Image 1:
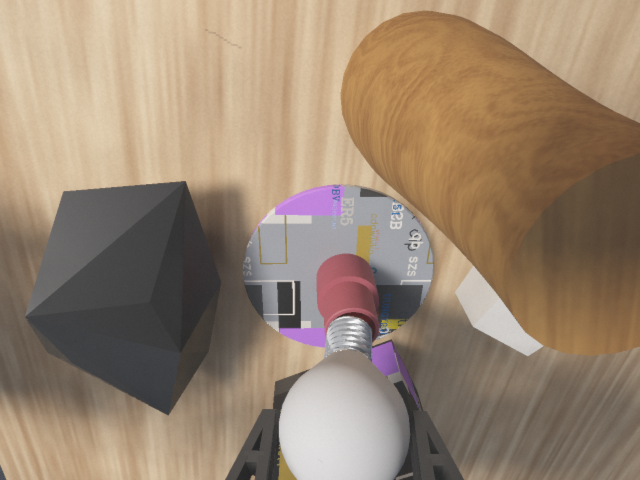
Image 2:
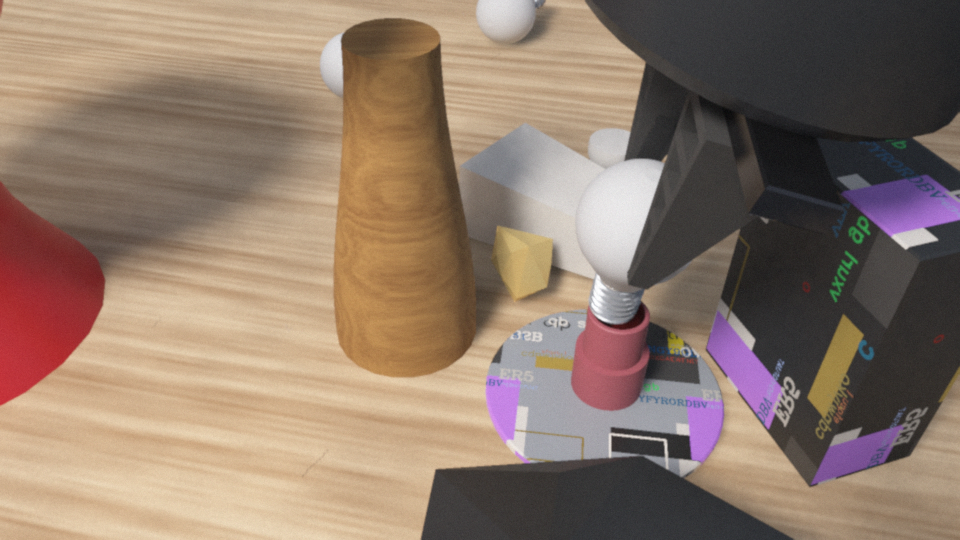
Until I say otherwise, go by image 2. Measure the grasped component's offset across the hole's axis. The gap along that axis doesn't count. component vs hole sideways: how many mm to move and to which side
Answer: 2.1 mm, right
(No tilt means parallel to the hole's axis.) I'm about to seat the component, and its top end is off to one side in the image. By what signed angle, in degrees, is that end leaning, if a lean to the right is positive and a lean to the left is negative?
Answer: 6°
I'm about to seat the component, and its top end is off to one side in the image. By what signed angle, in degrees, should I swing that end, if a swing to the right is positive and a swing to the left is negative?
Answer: -6°
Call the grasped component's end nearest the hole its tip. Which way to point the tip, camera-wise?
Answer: Toward the camera.
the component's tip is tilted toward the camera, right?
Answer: no
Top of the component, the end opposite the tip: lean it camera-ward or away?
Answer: Away
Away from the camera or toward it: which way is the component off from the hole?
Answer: toward
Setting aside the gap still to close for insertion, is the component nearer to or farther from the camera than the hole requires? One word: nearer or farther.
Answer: nearer
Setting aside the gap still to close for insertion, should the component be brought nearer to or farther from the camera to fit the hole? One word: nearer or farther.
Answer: farther
